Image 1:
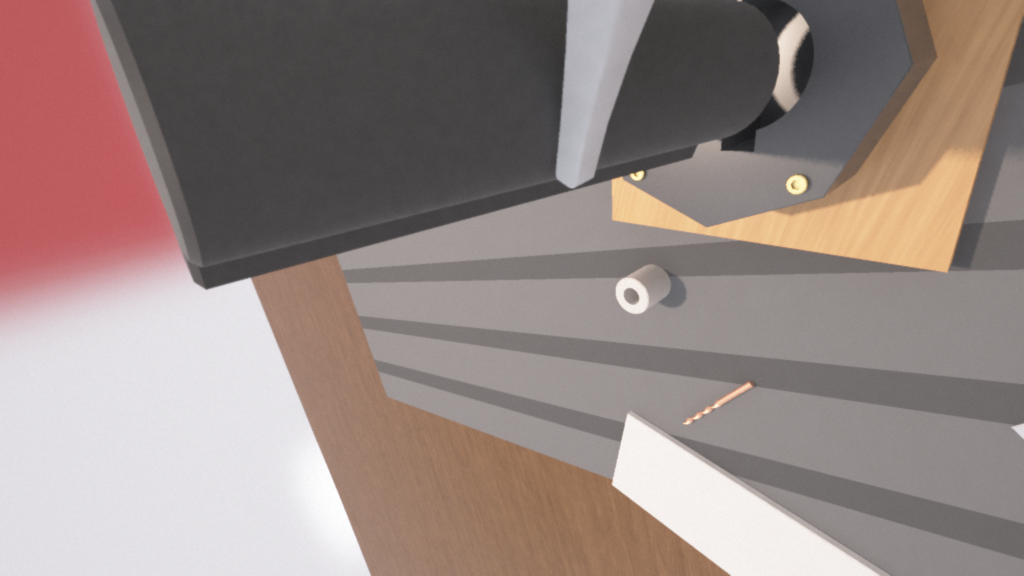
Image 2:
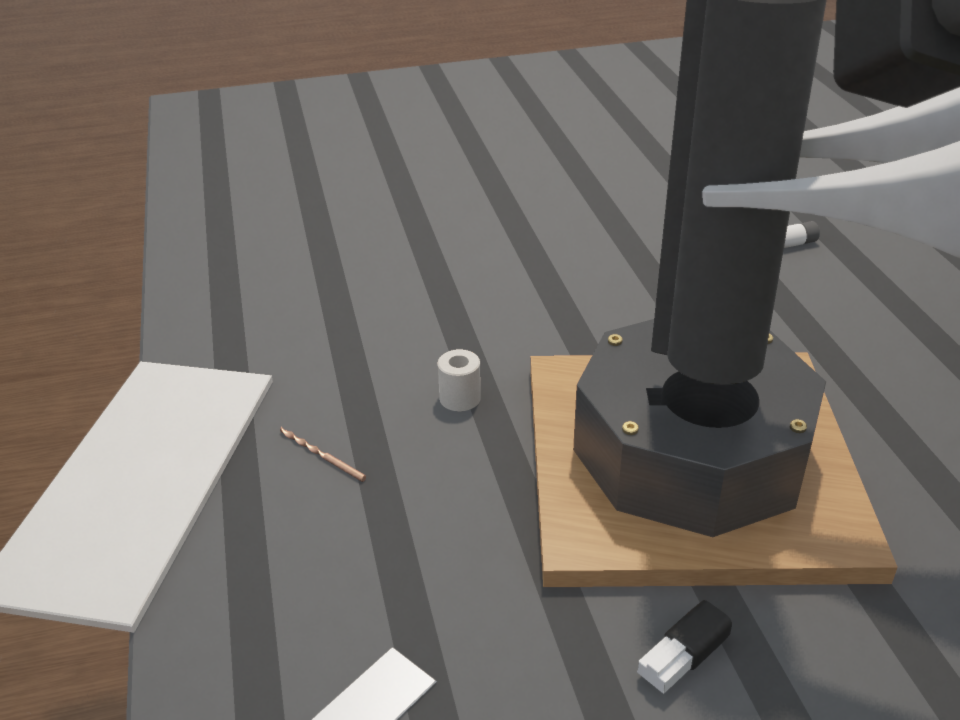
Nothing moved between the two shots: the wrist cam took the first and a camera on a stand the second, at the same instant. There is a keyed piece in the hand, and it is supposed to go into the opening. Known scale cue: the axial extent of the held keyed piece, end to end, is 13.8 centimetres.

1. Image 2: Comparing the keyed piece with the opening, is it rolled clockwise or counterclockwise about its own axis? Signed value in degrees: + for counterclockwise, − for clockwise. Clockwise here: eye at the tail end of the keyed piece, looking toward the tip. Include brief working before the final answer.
Across its tip, its midline runs from (664, 349) to (767, 371)
Matched to the opening, that would run from (663, 360) to (766, 360)
So it's rolled about 24° clockwise
Answer: -24

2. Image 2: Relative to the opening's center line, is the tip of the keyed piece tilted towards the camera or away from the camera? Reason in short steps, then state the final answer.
If it were straight, the keyed piece would be seen about 53° from end-on
It's seen about 59° from end-on
Its tail end leans 59 - 53 = 6° away from the camera, so its tip points towards the camera
Answer: Towards

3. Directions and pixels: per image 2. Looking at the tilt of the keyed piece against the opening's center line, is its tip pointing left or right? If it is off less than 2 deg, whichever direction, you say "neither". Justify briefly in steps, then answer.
Tip at (714, 360)
50 mm back along its center line: (731, 242)
If it were straight, that would be at (732, 249)
The difference has a component of 2.0 px left
At about 2.87 px/mm, that's 2.0 / 2.87 = 0.7 mm
Its tail end leans asin(0.7 / 50) = 1° that way, so its tip points right
Answer: neither

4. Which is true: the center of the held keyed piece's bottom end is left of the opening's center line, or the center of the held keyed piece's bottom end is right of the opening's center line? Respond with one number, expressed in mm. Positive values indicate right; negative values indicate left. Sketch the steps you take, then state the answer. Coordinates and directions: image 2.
Tip at (714, 360), opening at (710, 395)
Gap along the axis ≈ 16.8 mm
Pushed straight in, it lands at (709, 394)
Its miss has a component of 1.1 px left
Scale that way ≈ 2.6 px/mm
Offset = 1.1 / 2.6 = 0.4 mm
Answer: -0.4

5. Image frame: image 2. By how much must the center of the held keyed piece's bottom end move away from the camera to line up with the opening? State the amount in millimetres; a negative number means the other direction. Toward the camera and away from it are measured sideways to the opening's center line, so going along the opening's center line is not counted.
-1.1

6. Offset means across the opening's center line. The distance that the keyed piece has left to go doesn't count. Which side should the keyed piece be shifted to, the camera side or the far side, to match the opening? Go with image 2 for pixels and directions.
The camera side, 1.1 mm.

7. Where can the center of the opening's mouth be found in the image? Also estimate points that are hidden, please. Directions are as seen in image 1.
(744, 68)

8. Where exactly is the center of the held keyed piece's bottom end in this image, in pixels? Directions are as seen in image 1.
(716, 73)

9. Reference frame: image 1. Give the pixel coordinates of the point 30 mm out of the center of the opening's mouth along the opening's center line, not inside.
(698, 75)

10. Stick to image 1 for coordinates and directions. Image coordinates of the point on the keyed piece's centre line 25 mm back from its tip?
(663, 79)

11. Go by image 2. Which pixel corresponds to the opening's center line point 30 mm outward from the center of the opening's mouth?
(720, 334)

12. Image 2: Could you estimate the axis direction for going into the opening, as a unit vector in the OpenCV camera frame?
[0.02, 0.79, 0.61]

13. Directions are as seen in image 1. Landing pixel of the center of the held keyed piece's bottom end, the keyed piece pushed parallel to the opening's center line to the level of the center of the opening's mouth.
(740, 69)

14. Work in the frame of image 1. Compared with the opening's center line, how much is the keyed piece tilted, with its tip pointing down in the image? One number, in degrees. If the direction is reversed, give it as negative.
1

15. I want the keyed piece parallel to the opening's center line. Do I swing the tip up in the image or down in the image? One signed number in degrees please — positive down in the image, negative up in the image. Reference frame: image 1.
-1

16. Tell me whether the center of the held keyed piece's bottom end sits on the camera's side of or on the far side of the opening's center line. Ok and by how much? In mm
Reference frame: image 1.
1.2 mm to the far side

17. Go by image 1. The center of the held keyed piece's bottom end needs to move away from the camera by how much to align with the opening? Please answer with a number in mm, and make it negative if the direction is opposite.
-1.2
